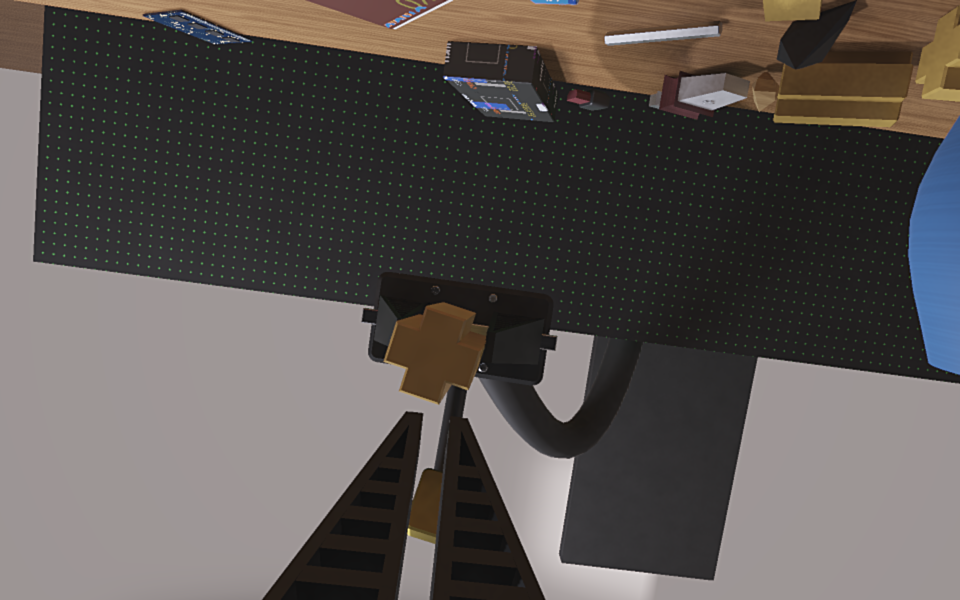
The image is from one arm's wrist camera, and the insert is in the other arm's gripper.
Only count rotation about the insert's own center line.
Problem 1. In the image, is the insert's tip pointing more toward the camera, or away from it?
toward
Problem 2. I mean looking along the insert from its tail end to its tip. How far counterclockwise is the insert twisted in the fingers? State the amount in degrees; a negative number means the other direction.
10
